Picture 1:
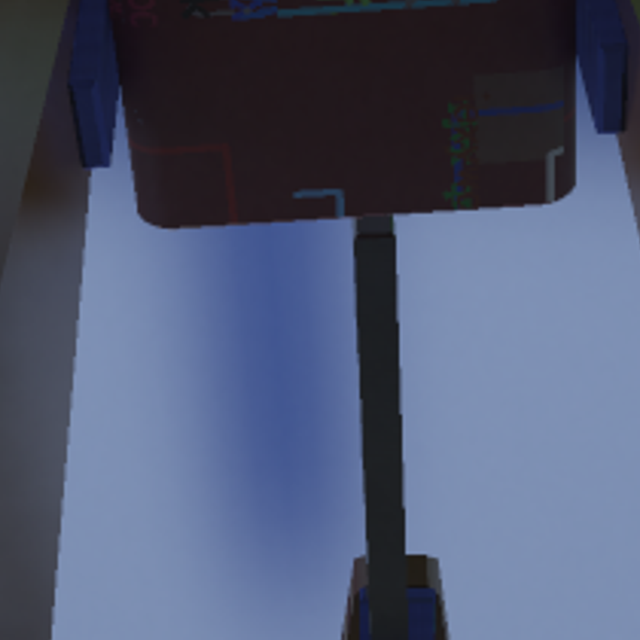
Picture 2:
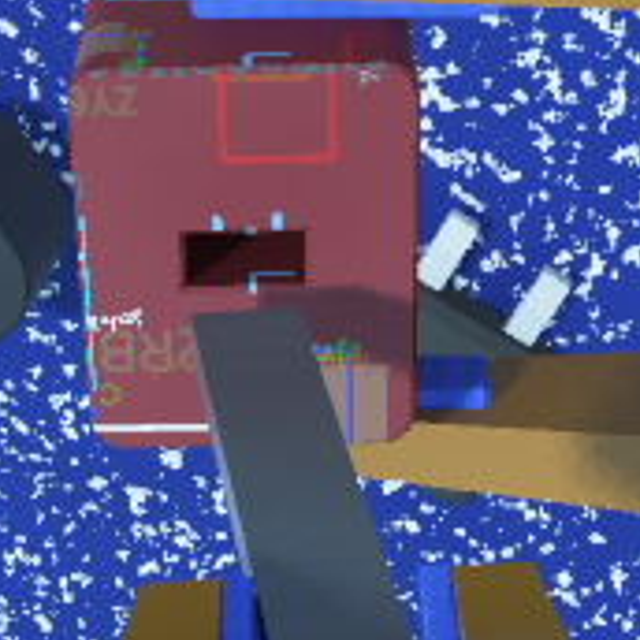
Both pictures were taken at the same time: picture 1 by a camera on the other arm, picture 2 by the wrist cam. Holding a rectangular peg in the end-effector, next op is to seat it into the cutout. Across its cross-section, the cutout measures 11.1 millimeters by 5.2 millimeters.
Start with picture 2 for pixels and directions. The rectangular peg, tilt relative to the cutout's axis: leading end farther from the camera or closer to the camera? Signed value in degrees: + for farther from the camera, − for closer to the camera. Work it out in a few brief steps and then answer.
Leading end at [244, 328]
50 mm back along its center line: [325, 610]
If it were straight, that would be at [238, 628]
The difference has a component of 17.0 px closer to the camera
At about 11.92 px/mm, that's 17.0 / 11.92 = 1.4 mm
Its rear end leans asin(1.4 / 50) = 2° that way, so its leading end points farther from the camera
=> +2

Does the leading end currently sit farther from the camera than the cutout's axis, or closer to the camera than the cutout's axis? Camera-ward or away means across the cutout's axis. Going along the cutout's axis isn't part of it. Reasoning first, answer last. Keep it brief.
Picture 2: leading end at [244, 328], cutout at [245, 261]
Picture 1: leading end at [372, 210], cutout at [343, 121]
Let g be the gap along the axis, d the offset away from picture 2's camera, and s the offset to the right in picture 2
s ≈ 0.1 mm
In picture 2 it looks 5.9 mm out along the axis: 0.39 g + 0.92 d = 5.9
In picture 1 it looks 8.5 mm out along the axis: 0.85 g - 0.02 d + 0.52 s = 8.5
Solving: g = 10.0 mm, d = 2.2 mm
=> farther

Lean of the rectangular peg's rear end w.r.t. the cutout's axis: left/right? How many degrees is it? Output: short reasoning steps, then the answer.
Leading end at [244, 328]
50 mm back along its center line: [325, 610]
If it were straight, that would be at [238, 628]
The difference has a component of 86.5 px right
At about 13.99 px/mm, that's 86.5 / 13.99 = 6.2 mm
Its rear end leans asin(6.2 / 50) = 7° that way, so its leading end points left
=> right, 7°

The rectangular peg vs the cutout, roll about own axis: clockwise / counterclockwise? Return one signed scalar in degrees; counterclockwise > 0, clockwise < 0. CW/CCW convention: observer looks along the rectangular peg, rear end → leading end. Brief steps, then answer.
Across its leading end, its midline runs from [190, 332] to [298, 324]
Matched to the cutout, that would run from [190, 332] to [298, 324]
So it's rolled about 0°
=> 0

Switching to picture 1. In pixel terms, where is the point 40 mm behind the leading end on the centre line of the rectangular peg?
[385, 560]

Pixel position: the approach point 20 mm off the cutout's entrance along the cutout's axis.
[355, 298]

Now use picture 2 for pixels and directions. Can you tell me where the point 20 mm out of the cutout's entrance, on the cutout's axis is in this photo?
[243, 356]

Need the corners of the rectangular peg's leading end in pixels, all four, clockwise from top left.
[189, 312], [298, 304], [299, 344], [191, 352]

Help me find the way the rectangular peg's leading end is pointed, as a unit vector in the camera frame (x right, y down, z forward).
[-0.12, -0.57, 0.81]

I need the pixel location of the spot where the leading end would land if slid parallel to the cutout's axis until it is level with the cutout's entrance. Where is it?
[245, 282]

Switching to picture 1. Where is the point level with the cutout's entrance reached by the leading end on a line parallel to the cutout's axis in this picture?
[366, 119]

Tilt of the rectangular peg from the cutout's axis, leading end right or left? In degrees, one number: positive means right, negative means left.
+1

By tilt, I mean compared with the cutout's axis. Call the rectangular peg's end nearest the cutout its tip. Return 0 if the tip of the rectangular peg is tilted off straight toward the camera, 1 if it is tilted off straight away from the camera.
1

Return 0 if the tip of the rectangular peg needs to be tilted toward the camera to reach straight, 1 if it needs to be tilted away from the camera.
0
